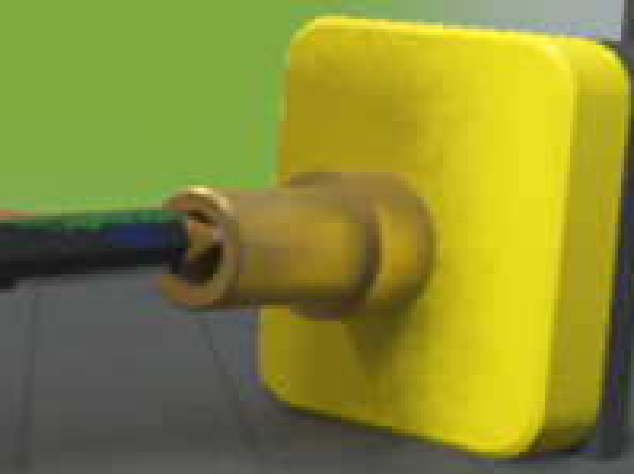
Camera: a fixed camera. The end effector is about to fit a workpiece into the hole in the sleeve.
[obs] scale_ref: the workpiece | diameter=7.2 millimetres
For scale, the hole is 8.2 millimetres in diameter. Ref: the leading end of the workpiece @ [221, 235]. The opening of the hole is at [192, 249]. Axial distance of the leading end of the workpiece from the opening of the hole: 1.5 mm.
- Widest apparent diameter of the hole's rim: 78 px
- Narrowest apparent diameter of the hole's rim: 60 px
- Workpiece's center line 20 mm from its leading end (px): [88, 246]
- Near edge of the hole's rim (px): [222, 248]
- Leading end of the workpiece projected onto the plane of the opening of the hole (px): [230, 235]
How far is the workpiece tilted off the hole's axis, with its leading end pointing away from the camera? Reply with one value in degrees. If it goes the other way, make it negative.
-1
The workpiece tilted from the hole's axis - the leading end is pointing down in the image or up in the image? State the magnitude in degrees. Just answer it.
2 deg up
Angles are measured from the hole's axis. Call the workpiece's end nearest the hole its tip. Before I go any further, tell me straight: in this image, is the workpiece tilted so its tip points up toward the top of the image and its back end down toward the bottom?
Yes
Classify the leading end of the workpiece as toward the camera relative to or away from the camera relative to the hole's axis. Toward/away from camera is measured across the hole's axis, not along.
Toward
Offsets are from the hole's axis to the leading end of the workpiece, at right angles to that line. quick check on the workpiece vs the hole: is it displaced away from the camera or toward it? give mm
toward the camera, 5.2 mm
